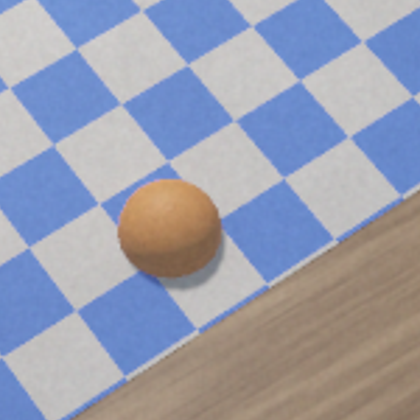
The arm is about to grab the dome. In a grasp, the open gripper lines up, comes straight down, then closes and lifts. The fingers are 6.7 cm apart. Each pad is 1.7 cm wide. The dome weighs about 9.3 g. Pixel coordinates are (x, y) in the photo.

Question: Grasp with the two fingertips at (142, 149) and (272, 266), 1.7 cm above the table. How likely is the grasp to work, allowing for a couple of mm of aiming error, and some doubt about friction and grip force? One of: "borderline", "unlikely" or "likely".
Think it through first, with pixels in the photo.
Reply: Way in: clear.
The fingers overlap it by 0.3 cm from their tips.
They meet a corner or a slope.
That's too steep for friction to hold.
Answer: unlikely
